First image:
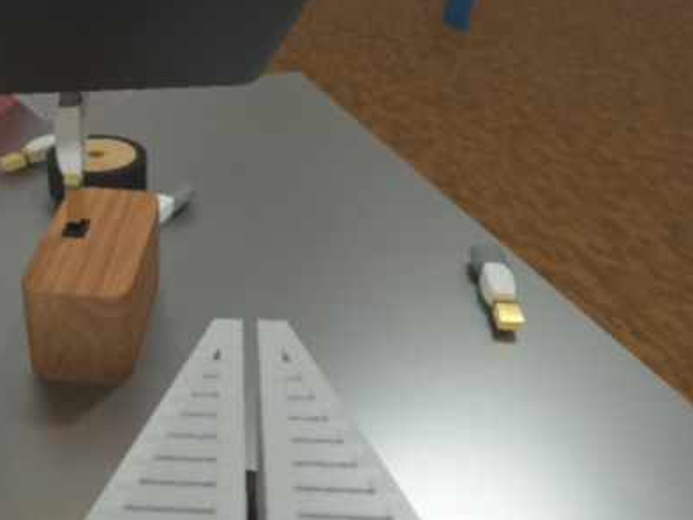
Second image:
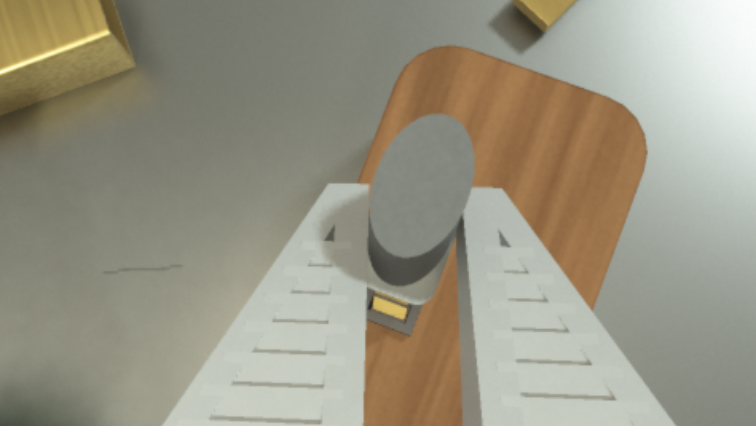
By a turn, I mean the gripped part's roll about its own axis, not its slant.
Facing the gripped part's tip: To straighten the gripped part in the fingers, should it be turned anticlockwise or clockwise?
clockwise

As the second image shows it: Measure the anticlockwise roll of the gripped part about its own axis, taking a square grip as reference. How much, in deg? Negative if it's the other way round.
-19

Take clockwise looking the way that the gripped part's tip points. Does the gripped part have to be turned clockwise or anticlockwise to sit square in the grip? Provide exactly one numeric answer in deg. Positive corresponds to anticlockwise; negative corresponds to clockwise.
+19

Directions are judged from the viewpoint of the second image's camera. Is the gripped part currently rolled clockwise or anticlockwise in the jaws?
clockwise
